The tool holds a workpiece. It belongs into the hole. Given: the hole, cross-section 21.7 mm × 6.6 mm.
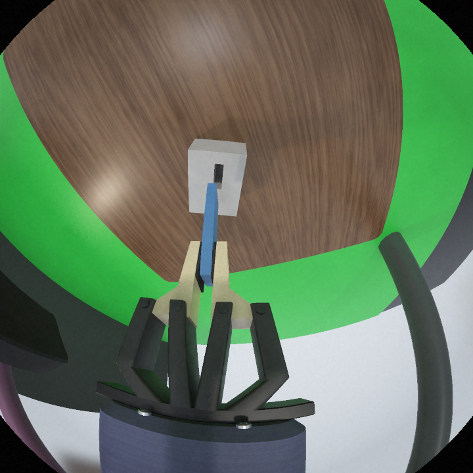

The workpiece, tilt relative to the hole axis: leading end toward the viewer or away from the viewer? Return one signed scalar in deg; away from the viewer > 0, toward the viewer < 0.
-11

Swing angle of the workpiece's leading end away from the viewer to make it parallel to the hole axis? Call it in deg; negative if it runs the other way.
11

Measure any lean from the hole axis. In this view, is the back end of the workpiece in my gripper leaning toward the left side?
No

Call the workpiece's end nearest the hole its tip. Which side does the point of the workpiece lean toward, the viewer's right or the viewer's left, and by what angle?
The viewer's left, 4°

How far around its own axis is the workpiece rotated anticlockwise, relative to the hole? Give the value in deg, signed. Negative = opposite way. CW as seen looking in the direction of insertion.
8

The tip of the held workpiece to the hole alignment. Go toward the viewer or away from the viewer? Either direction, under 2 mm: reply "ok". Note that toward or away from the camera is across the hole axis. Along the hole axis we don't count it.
toward
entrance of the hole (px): x=218, y=177
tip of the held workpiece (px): x=213, y=194
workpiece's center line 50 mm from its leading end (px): x=209, y=261
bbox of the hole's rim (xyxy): [212, 163, 223, 189]
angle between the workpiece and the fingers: 12°
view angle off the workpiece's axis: 46°
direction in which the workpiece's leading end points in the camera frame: [-0.02, -0.85, 0.52]
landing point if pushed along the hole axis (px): x=215, y=181
